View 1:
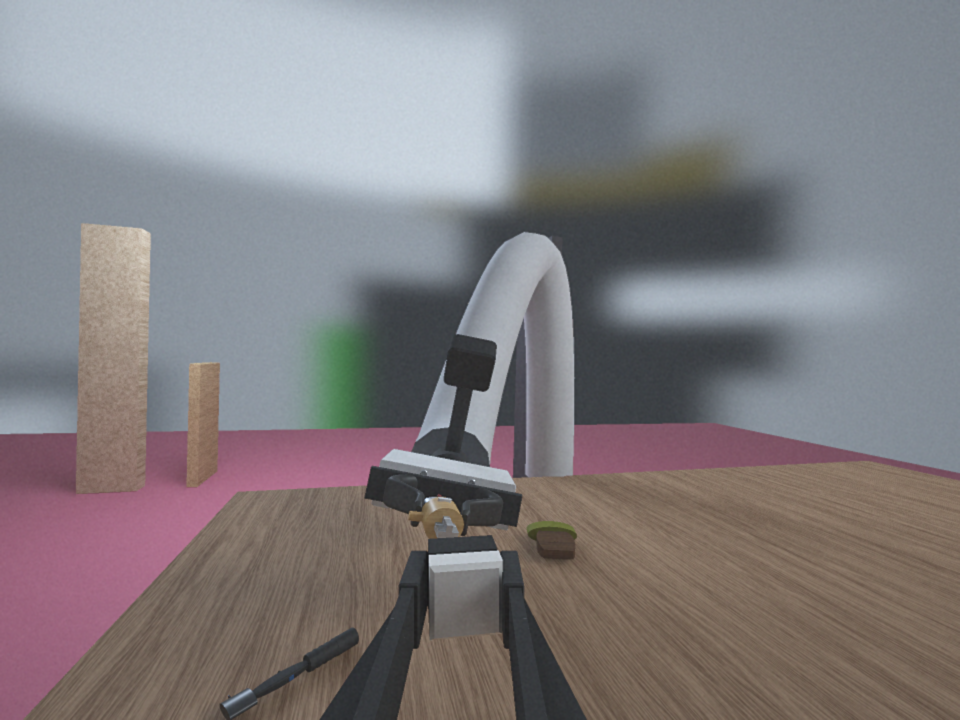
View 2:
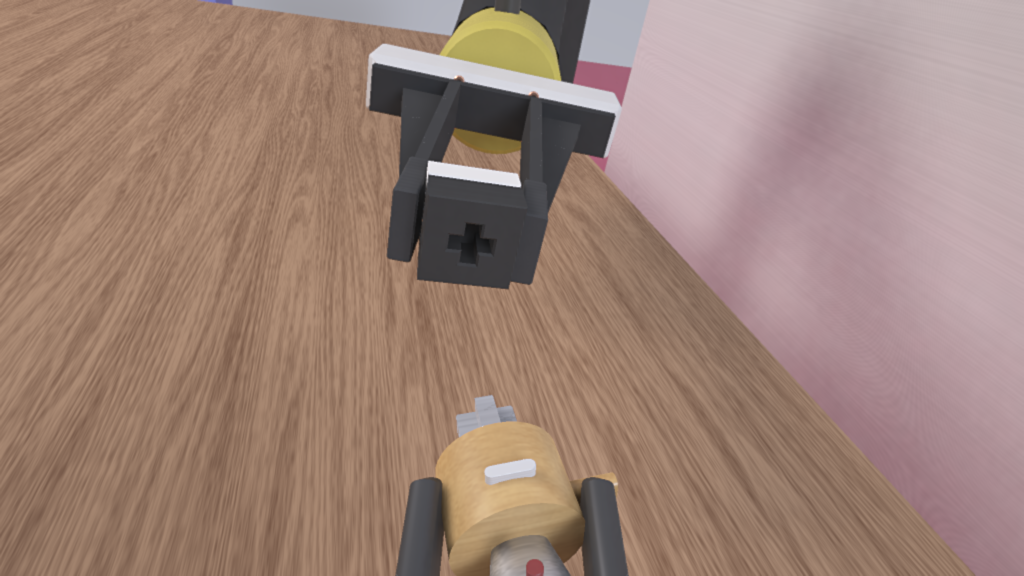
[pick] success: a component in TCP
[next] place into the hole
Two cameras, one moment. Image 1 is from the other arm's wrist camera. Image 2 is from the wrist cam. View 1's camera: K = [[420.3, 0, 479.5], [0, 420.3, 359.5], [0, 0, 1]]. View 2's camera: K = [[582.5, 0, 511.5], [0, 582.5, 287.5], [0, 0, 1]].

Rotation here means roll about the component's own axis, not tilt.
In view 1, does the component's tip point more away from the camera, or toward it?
Toward
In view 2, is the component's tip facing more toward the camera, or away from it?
Away
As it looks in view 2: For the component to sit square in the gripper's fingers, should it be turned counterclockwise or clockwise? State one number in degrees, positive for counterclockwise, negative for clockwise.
0
